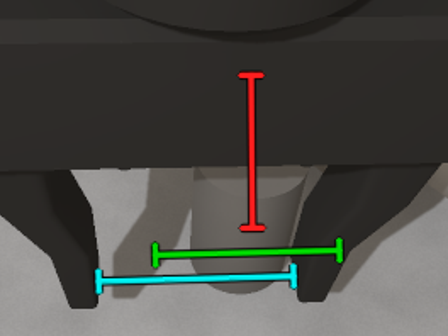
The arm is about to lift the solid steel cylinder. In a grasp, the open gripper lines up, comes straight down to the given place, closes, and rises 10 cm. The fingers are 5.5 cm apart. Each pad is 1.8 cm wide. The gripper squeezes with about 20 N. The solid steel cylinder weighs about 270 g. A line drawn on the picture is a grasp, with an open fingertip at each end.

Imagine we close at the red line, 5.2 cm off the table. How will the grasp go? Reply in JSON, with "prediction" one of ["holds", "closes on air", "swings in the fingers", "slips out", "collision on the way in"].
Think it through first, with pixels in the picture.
Open fingertips: (252, 228) and (251, 75)
Way in: clear.
Between the pads: nothing. They close 0.5 cm short of it.
Answer: {"prediction": "closes on air"}
